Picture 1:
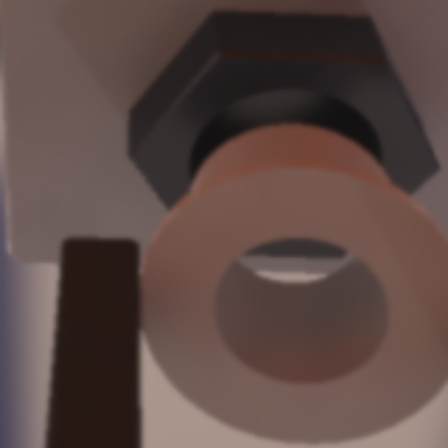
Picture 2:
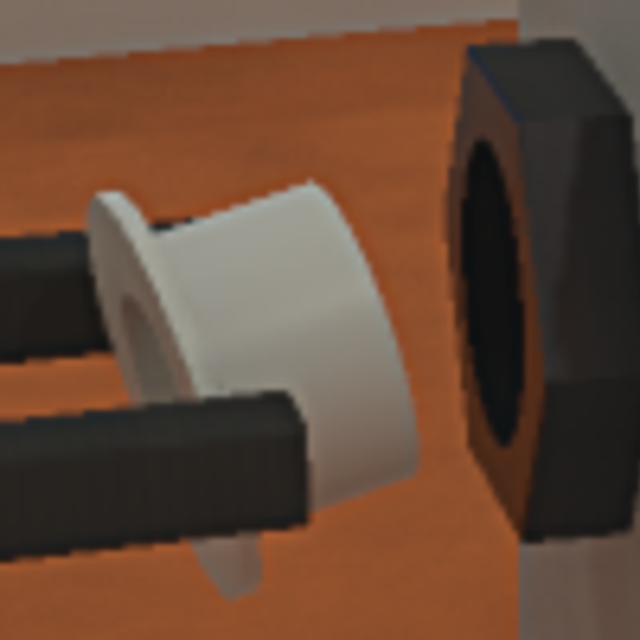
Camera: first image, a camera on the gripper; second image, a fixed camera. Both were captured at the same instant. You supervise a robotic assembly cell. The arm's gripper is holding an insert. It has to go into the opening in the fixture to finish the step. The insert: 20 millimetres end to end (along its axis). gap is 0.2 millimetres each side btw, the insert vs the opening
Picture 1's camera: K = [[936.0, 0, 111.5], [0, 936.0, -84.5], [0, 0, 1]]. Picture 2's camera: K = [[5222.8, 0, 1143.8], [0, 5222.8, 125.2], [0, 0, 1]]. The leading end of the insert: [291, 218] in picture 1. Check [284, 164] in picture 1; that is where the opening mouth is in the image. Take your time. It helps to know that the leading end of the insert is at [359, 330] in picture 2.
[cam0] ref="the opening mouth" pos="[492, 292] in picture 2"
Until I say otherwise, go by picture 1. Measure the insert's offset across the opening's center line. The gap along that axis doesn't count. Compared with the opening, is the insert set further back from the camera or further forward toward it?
Further forward
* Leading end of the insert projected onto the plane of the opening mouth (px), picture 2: [494, 319]
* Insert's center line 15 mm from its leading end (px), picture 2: [211, 382]
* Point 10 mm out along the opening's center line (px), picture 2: [389, 300]
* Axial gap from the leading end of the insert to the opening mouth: 13 mm
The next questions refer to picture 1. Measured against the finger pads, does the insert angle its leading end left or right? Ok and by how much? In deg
Right, 6.7 degrees
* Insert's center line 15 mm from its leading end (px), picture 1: [297, 287]
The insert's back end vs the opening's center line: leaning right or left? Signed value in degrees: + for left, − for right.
3.3
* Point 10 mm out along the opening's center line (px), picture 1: [294, 213]
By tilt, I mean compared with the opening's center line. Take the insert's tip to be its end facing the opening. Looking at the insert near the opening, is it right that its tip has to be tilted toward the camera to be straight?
Yes
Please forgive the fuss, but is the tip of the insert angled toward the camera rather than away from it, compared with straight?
No
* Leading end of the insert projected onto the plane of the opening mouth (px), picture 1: [279, 153]
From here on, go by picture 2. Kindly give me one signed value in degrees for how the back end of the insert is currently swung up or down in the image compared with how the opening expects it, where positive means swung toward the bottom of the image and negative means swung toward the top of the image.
+14.4°
